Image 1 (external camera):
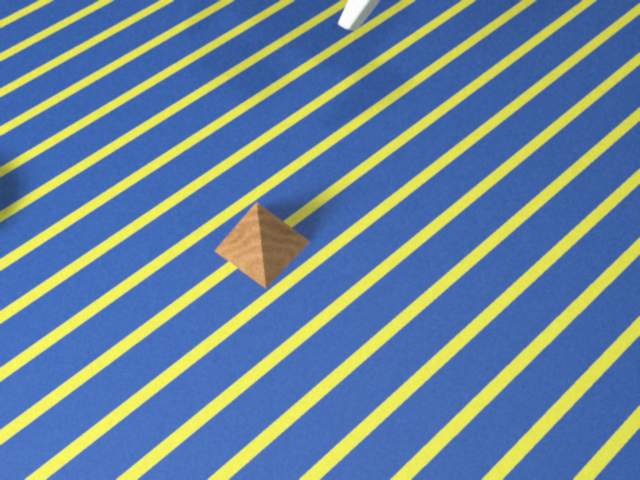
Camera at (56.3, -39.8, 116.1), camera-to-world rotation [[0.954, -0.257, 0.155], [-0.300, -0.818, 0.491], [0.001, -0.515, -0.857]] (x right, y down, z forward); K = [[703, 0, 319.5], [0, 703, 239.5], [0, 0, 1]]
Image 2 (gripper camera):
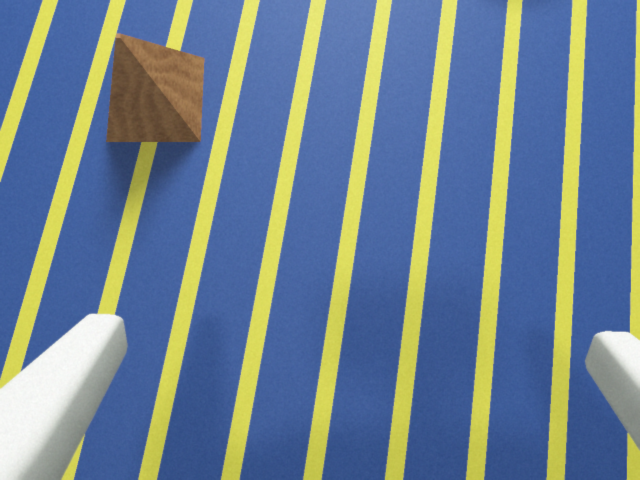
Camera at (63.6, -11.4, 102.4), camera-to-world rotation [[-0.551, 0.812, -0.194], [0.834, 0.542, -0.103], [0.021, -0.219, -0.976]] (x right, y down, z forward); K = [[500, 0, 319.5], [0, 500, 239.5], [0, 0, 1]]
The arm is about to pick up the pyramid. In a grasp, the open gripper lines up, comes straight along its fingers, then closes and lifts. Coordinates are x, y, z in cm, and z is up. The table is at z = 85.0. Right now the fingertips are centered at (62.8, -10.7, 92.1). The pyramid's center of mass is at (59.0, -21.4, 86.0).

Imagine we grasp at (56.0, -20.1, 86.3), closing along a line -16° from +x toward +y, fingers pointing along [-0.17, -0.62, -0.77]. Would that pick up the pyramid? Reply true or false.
false
